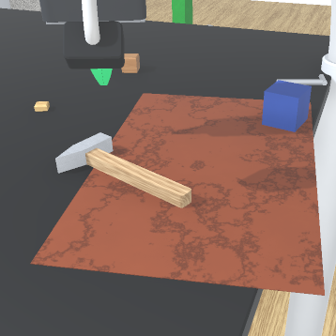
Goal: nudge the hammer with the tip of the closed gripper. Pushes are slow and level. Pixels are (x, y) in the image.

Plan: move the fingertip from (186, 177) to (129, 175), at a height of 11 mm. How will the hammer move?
It slides, and turns clockwise by about 15° (seen from above).
